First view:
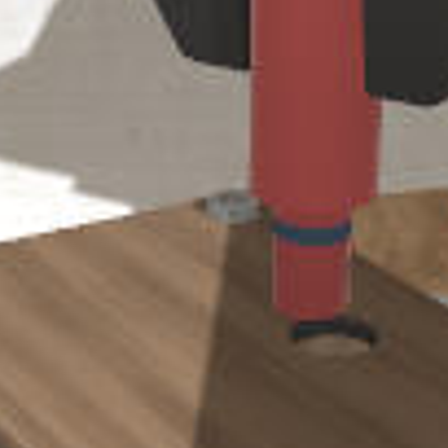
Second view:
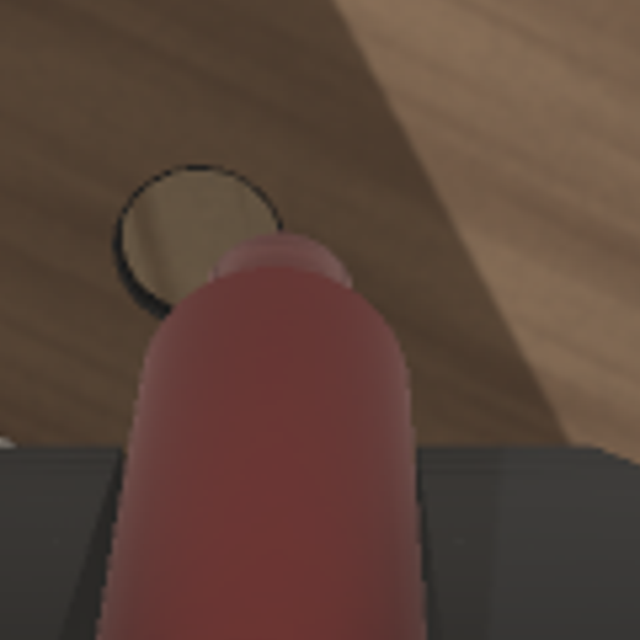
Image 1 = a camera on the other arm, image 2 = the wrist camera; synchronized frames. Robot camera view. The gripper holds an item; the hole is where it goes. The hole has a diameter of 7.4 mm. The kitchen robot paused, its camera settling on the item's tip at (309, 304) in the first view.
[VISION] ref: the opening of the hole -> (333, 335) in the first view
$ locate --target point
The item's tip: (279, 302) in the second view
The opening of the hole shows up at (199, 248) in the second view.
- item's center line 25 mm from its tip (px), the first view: (318, 26)
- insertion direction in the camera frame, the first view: [-0.03, 0.85, 0.53]
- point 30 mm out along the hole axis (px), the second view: (161, 528)
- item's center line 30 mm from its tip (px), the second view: (264, 598)
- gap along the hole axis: 1.3 mm
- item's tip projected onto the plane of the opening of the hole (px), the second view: (279, 292)
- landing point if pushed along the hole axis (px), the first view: (309, 317)

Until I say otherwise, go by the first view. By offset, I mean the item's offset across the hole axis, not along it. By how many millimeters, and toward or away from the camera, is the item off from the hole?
3.6 mm away from the camera.

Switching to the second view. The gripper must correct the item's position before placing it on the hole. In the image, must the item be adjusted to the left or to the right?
To the left

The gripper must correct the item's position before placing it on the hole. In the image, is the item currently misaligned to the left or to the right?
To the right
